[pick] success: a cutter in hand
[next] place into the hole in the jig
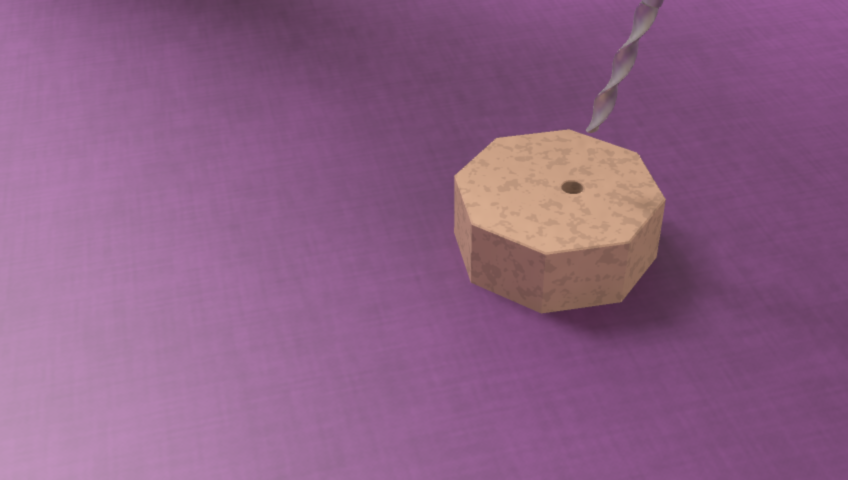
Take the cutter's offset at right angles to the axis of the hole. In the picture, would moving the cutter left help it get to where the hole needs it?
Yes
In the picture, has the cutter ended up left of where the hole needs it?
No
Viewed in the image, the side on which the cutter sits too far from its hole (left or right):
Right
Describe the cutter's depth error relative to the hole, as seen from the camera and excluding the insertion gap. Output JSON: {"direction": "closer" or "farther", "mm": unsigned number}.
{"direction": "farther", "mm": 1}
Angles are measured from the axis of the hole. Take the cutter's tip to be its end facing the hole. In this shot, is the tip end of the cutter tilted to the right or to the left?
It's tilted to the left.
